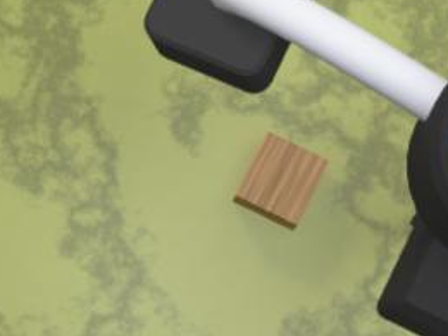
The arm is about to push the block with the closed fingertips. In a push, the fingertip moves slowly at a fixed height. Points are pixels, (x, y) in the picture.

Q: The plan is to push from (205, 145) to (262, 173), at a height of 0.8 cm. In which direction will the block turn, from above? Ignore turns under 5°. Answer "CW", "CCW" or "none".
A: none
